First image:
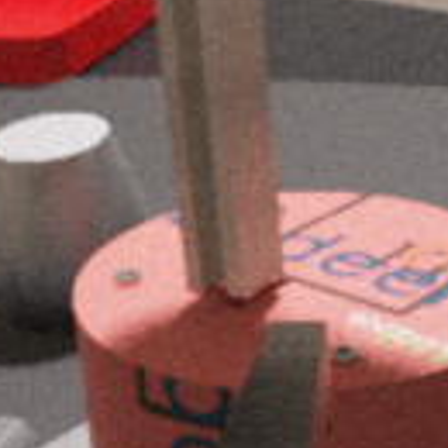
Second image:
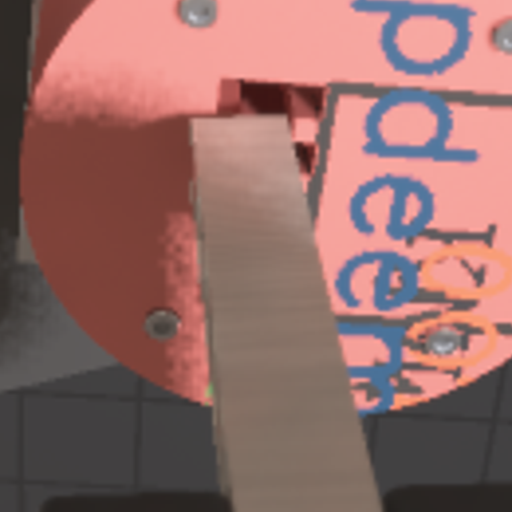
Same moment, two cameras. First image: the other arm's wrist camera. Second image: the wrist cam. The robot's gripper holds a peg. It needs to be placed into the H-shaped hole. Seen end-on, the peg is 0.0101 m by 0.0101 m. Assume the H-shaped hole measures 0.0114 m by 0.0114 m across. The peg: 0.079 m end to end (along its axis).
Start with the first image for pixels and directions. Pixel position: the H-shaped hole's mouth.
(237, 284)

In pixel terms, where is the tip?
(236, 283)

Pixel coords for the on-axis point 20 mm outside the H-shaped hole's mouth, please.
(231, 154)

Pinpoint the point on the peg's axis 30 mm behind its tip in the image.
(215, 77)

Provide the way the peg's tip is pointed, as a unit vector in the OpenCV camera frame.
[0.04, 0.90, 0.43]

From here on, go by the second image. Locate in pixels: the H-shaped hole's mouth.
(267, 129)

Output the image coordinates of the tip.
(238, 157)

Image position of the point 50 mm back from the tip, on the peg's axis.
(286, 446)

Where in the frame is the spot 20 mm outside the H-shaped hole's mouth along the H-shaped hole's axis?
(281, 234)

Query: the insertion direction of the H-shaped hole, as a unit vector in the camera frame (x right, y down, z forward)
[-0.05, -0.49, 0.87]

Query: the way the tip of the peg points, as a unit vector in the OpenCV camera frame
[-0.08, -0.41, 0.91]

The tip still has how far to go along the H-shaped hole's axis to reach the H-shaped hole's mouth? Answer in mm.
2.0 mm

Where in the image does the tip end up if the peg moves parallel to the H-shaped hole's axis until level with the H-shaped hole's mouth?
(237, 148)

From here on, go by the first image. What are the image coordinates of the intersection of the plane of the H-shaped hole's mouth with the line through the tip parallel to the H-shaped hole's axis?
(237, 295)

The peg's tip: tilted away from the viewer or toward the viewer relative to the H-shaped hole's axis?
Toward

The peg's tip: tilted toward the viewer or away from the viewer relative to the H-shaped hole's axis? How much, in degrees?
Toward, 4.0°

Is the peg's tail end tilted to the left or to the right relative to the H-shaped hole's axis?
Left

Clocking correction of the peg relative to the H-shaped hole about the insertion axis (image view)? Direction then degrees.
CW 6.0 deg

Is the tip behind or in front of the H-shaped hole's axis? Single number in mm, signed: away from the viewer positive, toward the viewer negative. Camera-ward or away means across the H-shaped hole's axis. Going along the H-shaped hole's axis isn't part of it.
-3.9

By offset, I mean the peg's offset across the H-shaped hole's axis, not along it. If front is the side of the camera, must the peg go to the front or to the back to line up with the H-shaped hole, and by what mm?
To the back, 3.9 mm.

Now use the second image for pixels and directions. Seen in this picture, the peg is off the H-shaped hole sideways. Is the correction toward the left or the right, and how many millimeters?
Toward the right, 3.4 mm
